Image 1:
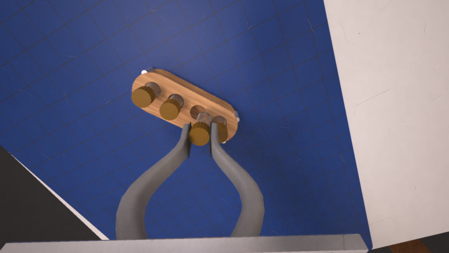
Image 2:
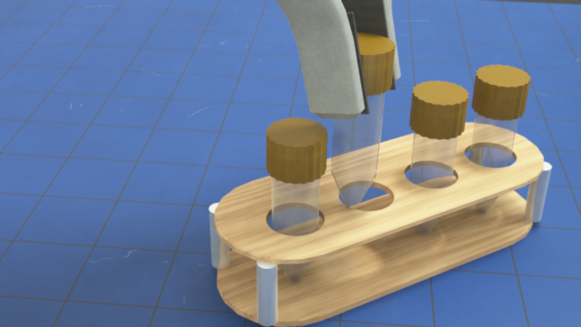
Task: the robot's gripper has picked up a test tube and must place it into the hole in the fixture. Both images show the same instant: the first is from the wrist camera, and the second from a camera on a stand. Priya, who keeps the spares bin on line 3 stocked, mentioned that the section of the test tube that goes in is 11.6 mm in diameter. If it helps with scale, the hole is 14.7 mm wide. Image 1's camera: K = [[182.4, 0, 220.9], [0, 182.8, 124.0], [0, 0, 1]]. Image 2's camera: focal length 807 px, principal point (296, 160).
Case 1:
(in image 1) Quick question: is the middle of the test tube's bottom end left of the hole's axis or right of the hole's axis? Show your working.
Leading end at (205, 113), hole at (198, 112)
Gap along the axis ≈ 0.2 mm
Pushed straight in, it lands at (205, 113)
Its miss has a component of 7.6 px right
Scale that way ≈ 1.11 px/mm
Offset = 7.6 / 1.11 = 6.8 mm
Final answer: Right
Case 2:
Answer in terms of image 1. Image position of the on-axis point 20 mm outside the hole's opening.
(195, 121)
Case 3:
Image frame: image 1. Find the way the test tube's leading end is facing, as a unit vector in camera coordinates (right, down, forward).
[0.02, -0.42, 0.91]
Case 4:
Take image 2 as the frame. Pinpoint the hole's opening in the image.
(366, 195)
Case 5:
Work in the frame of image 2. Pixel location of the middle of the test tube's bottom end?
(351, 206)
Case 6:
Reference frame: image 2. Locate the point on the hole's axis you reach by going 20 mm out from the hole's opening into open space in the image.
(371, 128)
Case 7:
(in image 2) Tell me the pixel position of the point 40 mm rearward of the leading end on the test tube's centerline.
(362, 60)
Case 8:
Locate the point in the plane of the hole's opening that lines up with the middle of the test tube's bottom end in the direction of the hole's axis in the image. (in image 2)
(351, 206)
